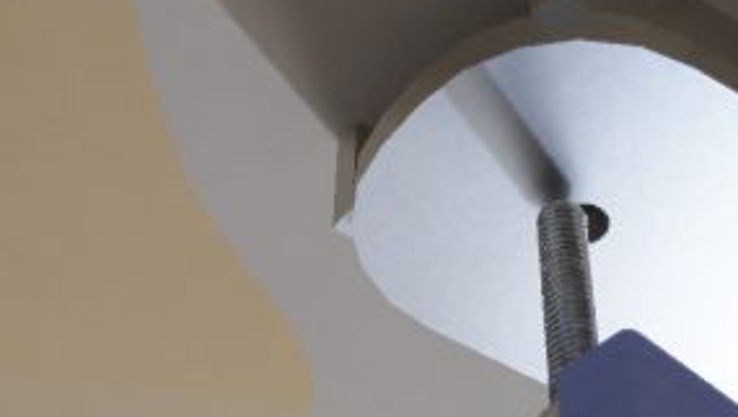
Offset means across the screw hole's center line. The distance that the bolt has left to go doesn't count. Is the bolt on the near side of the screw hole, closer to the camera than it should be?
Yes
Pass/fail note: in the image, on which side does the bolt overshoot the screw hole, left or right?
Left
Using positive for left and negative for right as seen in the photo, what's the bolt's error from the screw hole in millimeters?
+1.5 mm
